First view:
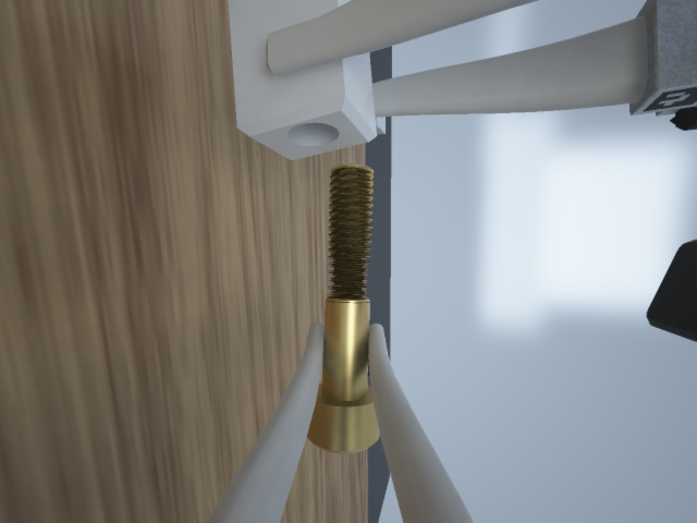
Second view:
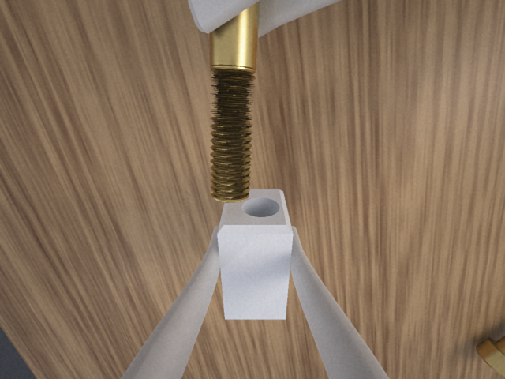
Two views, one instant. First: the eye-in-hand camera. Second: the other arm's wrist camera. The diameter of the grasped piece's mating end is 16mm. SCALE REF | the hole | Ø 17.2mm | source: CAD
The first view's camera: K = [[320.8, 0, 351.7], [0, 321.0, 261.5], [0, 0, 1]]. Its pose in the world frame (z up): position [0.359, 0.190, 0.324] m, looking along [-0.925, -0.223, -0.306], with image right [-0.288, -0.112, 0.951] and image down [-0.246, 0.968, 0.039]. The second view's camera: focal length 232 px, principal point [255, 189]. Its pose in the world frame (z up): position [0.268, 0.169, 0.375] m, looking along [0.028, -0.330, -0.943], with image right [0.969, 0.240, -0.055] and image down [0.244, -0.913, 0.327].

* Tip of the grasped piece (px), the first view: [352, 171]
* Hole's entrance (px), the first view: [313, 135]
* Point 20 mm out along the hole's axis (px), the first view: [318, 195]
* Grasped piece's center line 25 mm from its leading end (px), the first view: [349, 241]
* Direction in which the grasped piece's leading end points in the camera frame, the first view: [0.03, -1.00, 0.06]
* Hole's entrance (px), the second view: [260, 206]
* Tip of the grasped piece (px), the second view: [230, 195]
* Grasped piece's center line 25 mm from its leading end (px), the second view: [231, 132]
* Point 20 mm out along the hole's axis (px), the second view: [261, 165]
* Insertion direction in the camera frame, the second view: [0.00, 0.89, 0.45]
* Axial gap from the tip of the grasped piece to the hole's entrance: 9.9 mm
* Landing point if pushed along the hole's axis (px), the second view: [231, 216]
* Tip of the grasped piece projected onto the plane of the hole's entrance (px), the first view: [349, 143]
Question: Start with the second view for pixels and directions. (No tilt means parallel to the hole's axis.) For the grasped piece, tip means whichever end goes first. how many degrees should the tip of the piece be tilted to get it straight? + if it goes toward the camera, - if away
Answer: -6°
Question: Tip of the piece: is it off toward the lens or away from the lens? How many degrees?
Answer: Toward the lens, 6°
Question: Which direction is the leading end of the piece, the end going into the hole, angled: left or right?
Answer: left
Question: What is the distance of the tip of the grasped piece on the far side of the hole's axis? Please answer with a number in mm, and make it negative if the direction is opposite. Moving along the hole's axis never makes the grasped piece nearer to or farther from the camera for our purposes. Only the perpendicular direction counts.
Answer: -7.4
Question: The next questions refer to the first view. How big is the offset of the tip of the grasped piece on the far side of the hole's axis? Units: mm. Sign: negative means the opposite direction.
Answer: 8.6
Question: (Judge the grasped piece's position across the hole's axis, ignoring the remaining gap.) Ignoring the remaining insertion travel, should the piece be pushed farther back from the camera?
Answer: No.
